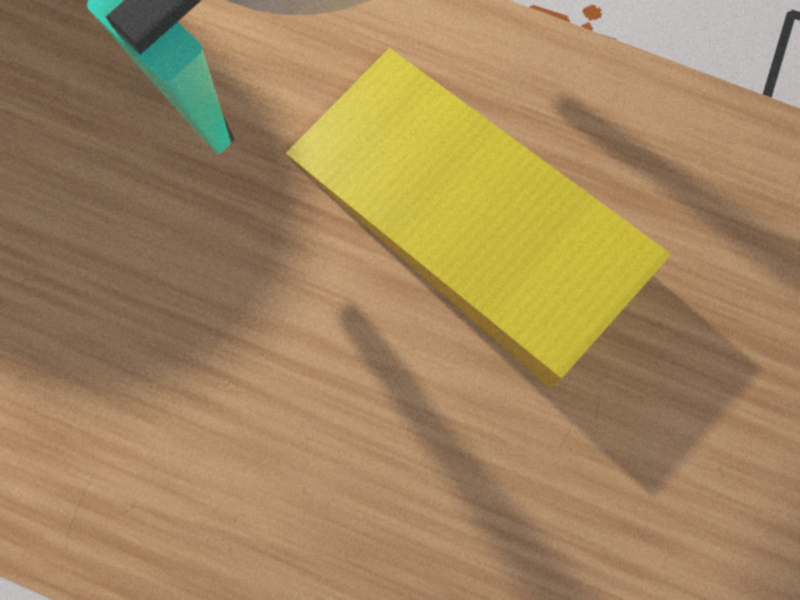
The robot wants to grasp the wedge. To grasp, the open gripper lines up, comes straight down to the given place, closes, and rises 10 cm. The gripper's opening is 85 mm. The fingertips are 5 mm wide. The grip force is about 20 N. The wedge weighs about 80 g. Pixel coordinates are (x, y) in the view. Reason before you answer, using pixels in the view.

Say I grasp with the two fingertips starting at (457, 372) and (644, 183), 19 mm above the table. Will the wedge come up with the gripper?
Way in: clear.
The fingers overlap it by 3 mm from their tips.
Width at the pads: 51 mm
Once gripped, the pads press on it head-on.
Weight: about 80 g
Center of mass: (504, 237), 21 mm horizontally from the middle of where it's gripped
The pads can hold that.
Answer: Yes
